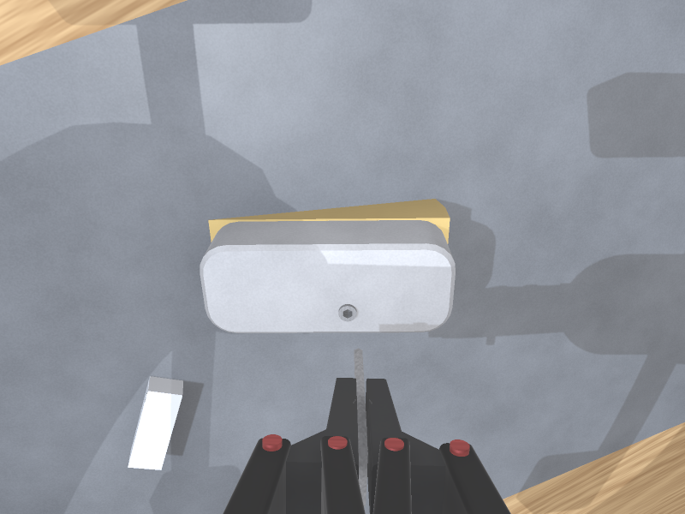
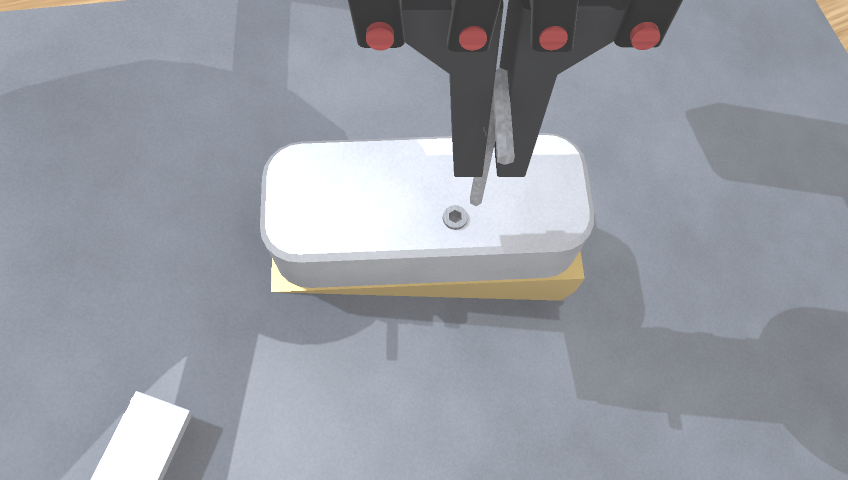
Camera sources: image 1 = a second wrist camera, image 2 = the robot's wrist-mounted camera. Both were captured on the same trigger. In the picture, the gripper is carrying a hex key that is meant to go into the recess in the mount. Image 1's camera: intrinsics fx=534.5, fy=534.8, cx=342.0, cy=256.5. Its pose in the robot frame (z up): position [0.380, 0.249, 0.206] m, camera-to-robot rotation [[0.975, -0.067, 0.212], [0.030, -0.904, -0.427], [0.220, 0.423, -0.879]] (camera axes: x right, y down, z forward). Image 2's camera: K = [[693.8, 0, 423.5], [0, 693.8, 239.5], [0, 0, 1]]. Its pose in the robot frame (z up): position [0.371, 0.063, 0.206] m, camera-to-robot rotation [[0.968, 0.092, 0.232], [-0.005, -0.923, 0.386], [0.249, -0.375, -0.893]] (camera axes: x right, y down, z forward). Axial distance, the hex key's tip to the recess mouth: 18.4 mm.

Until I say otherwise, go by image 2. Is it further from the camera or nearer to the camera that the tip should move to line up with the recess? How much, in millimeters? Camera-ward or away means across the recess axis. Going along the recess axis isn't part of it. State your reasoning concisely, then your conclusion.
Image 2: tip at (475, 200), recess at (455, 216)
Image 1: tip at (358, 351), recess at (347, 313)
Let g be the gap along the axis, d the offset away from image 2's camera, and s the offset to the right in image 2
s ≈ 4.6 mm
In image 2 it looks 4.5 mm out along the axis: 0.41 g + 0.91 d - 0.03 s = 4.5
In image 1 it looks 13.1 mm out along the axis: 0.53 g - 0.83 d + 0.17 s = 13.1
Solving: g = 18.3 mm, d = -3.2 mm
Answer: 3.2 mm further
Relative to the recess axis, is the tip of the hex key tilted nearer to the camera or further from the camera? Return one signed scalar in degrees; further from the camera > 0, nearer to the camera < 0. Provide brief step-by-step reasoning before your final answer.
If it were straight, the hex key would be seen about 26° from end-on
It's seen about 28° from end-on
Its back end leans 28 - 26 = 2° further from the camera, so its tip points nearer to the camera
Answer: -2
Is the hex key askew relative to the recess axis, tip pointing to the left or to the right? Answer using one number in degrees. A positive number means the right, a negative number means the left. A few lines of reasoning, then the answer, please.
Tip at (475, 200)
50 mm back along its center line: (500, 77)
If it were straight, that would be at (498, 85)
The difference has a component of 1.3 px to the right
At about 5.4 px/mm, that's 1.3 / 5.4 = 0.2 mm
Its back end leans asin(0.2 / 50) = 0° that way
Answer: 0
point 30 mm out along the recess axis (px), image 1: (347, 362)
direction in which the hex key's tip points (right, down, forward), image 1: [0.00, -0.40, 0.91]
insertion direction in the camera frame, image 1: [0.02, -0.44, 0.90]
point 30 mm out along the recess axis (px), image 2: (462, 165)
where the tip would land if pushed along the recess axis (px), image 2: (469, 229)
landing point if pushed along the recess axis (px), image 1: (357, 322)
